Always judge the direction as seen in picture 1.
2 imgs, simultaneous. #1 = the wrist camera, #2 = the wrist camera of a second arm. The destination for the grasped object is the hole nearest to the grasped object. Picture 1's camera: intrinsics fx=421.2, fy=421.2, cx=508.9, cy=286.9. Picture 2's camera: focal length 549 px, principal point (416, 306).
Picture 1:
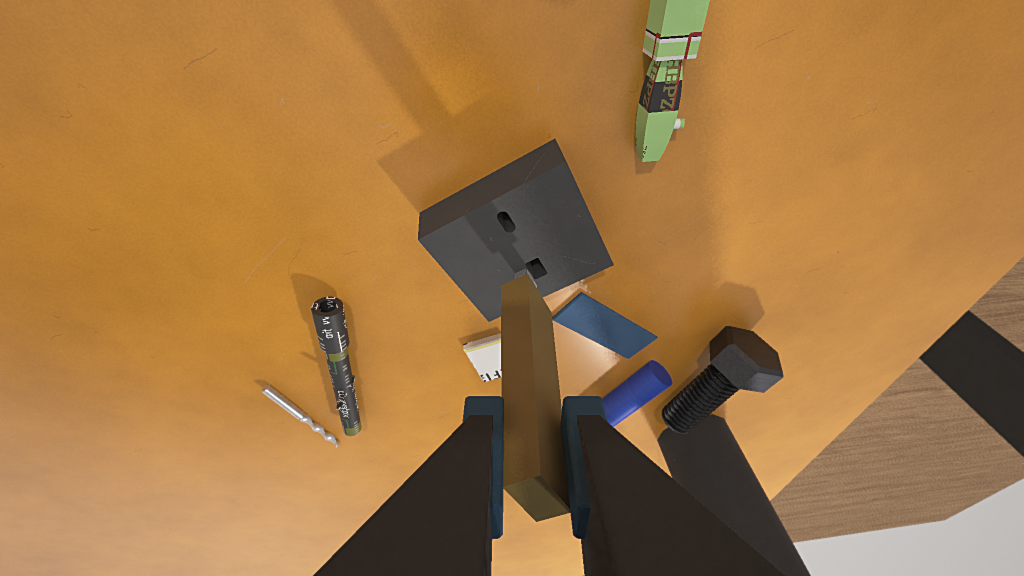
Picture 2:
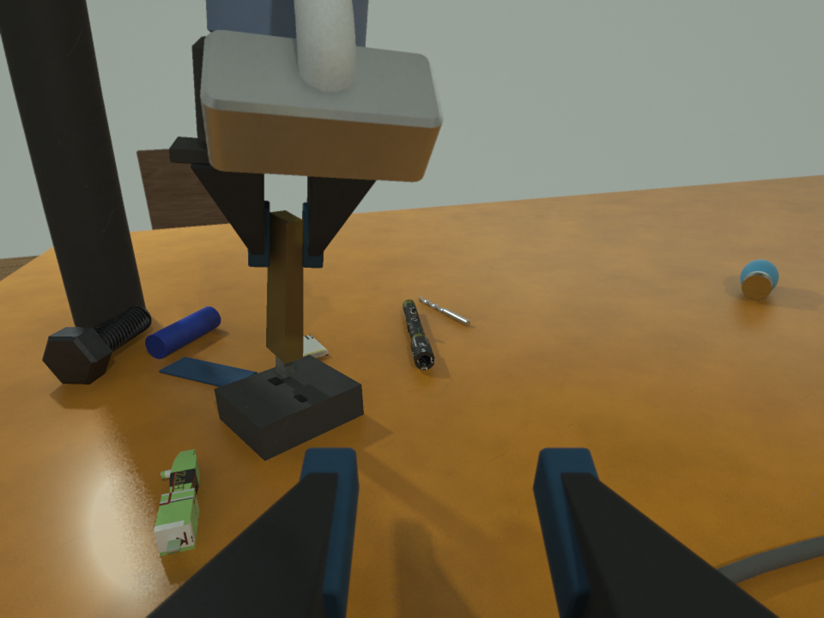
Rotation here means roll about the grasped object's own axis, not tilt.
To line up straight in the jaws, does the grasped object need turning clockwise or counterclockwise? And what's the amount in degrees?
clockwise, 29°
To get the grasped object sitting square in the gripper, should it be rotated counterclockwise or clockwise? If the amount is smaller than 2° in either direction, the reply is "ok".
clockwise
